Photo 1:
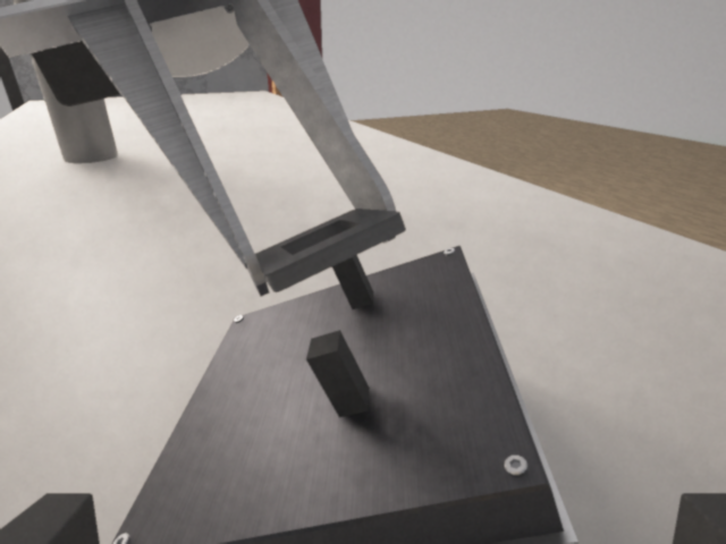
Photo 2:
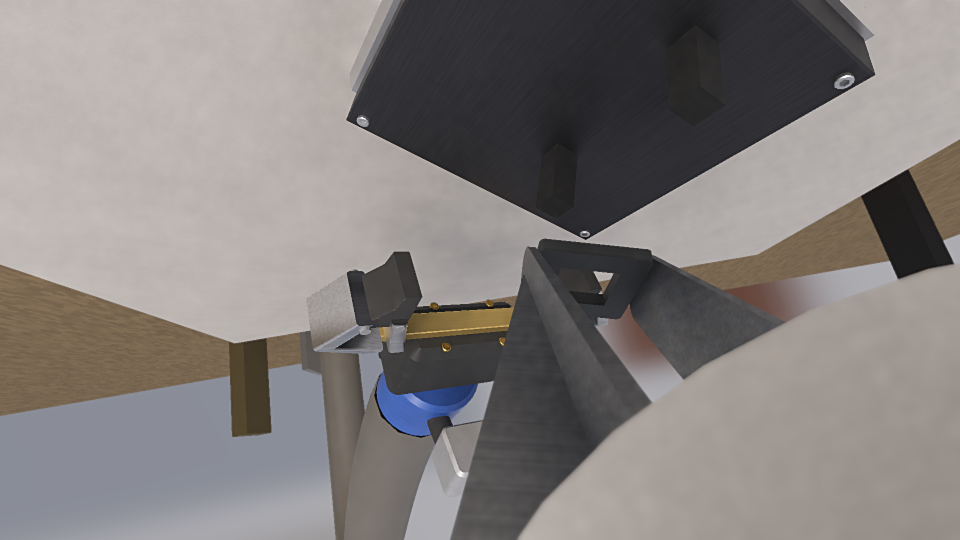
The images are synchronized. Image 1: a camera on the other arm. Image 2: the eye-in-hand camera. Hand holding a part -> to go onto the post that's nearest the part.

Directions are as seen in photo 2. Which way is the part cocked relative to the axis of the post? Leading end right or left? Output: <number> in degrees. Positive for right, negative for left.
-5
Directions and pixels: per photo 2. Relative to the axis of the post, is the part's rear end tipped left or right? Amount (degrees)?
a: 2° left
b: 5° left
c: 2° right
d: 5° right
d
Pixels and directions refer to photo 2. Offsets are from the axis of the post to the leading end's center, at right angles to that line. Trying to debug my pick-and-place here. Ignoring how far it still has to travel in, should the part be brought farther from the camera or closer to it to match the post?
Closer
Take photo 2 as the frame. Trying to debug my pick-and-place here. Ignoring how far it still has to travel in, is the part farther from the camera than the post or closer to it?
Farther
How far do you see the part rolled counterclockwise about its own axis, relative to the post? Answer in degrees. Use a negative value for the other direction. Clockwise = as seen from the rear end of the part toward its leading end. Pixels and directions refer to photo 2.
28
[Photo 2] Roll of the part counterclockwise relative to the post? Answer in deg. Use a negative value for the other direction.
28
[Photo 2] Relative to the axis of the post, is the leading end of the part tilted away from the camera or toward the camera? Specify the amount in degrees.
Away, 7°
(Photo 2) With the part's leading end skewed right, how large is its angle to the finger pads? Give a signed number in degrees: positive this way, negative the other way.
2
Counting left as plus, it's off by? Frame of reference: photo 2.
-11.4 mm
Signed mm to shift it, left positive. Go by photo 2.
11.4 mm
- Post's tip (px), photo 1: (323, 344)
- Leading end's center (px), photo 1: (325, 252)
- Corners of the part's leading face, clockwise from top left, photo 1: (258, 269), (360, 222), (409, 230), (275, 294)
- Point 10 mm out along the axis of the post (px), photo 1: (308, 317)
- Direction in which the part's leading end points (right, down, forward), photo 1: [0.36, 0.89, 0.27]
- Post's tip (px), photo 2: (554, 207)
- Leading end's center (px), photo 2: (582, 275)
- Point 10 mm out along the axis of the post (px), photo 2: (552, 230)
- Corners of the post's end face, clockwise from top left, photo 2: (535, 207), (552, 195), (573, 206), (556, 218)
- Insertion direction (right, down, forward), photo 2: [0.16, -0.87, 0.46]
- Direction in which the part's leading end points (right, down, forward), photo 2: [0.08, -0.81, 0.58]
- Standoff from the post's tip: 24.9 mm
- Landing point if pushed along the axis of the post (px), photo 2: (586, 214)
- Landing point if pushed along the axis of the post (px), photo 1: (360, 324)
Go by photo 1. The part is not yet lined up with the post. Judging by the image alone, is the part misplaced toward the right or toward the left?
Toward the right
